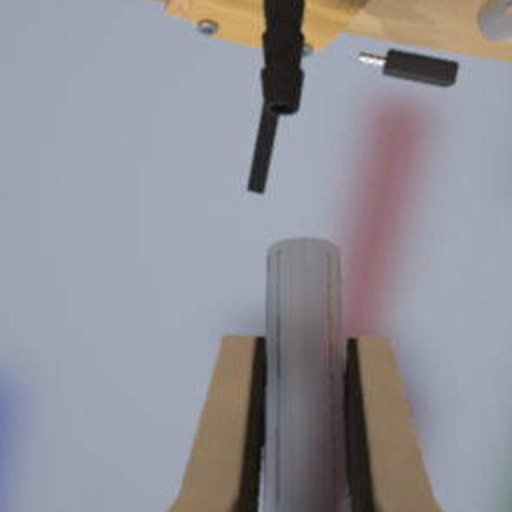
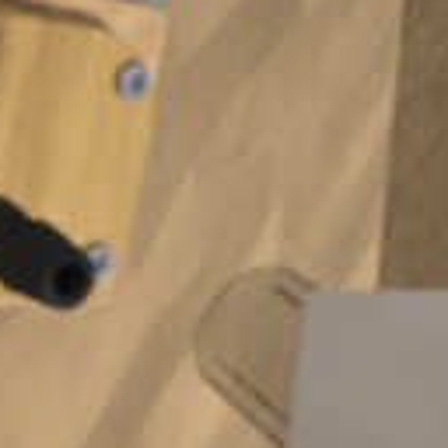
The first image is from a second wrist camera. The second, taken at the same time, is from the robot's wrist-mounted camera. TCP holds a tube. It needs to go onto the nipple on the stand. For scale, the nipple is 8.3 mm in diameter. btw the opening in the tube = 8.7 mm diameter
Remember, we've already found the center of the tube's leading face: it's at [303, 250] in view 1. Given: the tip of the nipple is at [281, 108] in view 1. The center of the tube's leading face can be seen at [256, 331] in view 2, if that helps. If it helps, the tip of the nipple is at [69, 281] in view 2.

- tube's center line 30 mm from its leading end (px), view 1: [305, 431]
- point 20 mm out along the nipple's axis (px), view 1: [279, 214]
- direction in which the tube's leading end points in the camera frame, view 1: [-0.01, -0.90, 0.44]
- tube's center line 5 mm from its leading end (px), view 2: [286, 355]
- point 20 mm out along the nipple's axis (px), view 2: [196, 358]
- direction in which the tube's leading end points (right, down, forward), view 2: [-0.59, -0.49, 0.64]
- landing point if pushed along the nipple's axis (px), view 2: [85, 233]
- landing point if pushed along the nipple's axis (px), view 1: [305, 115]
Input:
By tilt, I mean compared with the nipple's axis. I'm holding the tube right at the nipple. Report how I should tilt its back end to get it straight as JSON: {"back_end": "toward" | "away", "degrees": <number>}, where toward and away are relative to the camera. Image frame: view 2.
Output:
{"back_end": "away", "degrees": 8}
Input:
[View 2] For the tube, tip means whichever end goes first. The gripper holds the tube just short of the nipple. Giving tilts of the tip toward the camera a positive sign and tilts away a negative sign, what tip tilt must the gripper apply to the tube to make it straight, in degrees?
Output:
+8°
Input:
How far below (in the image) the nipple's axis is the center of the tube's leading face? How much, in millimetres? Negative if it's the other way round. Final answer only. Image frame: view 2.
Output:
-5
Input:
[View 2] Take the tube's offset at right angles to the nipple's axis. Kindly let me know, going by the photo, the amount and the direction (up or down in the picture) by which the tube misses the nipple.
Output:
Up, 5 mm
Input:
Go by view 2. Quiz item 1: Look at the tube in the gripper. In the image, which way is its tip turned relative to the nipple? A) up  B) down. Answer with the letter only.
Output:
A
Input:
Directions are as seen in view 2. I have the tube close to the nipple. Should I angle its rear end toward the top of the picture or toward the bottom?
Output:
Top
